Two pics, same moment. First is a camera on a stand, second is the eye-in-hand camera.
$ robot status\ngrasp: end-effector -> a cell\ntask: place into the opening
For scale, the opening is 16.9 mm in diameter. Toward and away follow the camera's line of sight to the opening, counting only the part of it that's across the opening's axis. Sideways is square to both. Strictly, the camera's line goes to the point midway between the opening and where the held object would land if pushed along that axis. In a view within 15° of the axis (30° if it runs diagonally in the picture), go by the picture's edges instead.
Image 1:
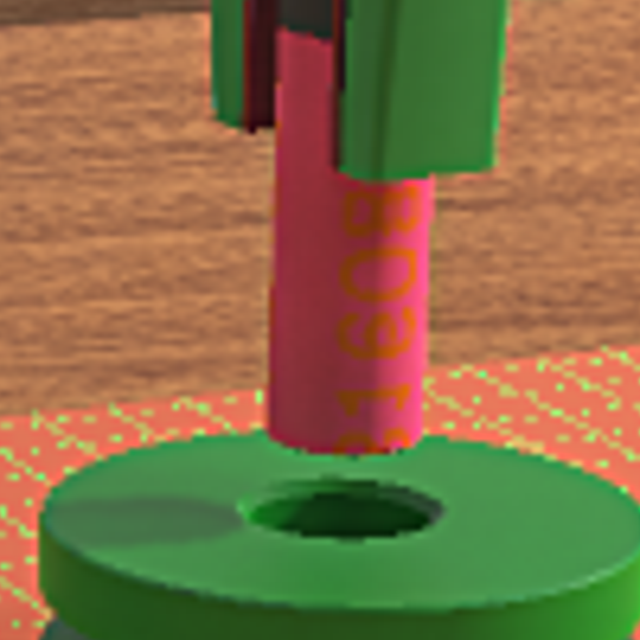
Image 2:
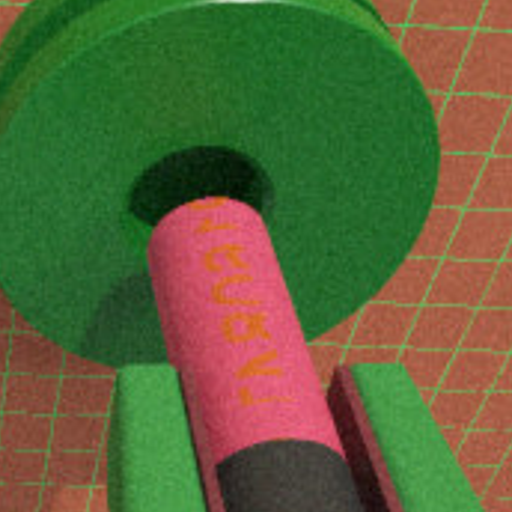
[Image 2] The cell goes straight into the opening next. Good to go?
Yes. It's lined up and straight, so guide it straight in.
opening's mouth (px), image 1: [340, 508]
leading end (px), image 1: [343, 436]
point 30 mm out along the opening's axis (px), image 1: [352, 191]
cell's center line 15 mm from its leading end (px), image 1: [349, 278]
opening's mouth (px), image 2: [196, 212]
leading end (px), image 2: [206, 245]
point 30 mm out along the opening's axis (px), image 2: [243, 378]
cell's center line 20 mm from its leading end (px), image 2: [237, 358]
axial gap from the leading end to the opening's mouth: 7 mm
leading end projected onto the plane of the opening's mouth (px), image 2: [196, 211]
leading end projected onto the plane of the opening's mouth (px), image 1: [340, 508]
